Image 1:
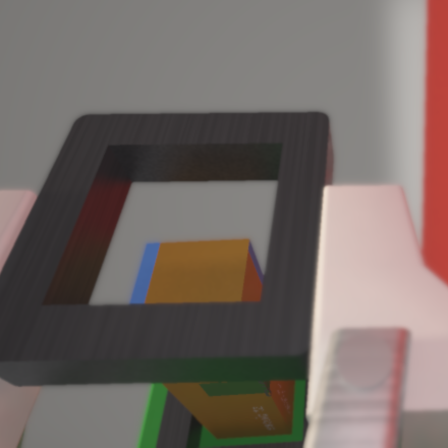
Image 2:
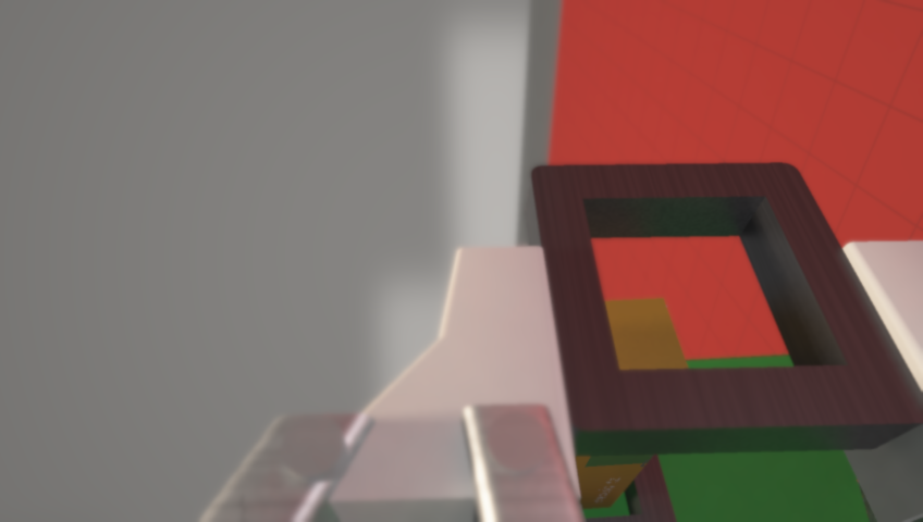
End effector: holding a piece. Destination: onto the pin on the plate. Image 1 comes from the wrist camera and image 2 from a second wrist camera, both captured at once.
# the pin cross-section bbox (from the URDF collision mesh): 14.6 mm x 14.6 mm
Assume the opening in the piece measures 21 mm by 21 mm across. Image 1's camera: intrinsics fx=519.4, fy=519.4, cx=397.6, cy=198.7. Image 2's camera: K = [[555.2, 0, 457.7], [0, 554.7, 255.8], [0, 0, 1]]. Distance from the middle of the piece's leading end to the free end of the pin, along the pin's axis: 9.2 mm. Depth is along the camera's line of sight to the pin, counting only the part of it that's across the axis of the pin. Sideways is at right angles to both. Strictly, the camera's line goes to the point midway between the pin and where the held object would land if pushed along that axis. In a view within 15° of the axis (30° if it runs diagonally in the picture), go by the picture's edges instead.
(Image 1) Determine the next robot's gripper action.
Twist the piece 2.1° anticlockwise, as seen from its back end. Shift the piece 2.9 mm to the left and 2.5 mm further from the camera. Then push it straight on.
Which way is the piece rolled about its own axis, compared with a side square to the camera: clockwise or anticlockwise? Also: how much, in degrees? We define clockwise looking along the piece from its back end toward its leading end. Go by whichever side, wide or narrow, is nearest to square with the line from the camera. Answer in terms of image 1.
34.5° clockwise
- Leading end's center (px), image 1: (196, 249)
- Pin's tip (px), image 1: (188, 285)
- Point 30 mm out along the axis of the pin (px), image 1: (86, 119)
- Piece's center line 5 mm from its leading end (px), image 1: (183, 226)
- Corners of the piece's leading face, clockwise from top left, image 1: (103, 152), (335, 149), (321, 380), (4, 388)
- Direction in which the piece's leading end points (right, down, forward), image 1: [-0.01, 0.60, 0.80]
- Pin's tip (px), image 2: (623, 348)
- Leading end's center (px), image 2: (677, 310)
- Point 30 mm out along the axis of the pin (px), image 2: (711, 171)
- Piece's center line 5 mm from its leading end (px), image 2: (693, 285)
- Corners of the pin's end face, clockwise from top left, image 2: (556, 302), (663, 297), (699, 399), (578, 406)
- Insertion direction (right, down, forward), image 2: [-0.01, 0.62, 0.78]
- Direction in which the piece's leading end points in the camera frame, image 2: [-0.01, 0.60, 0.80]
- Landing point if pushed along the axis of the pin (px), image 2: (654, 350)
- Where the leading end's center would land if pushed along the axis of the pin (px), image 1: (216, 287)
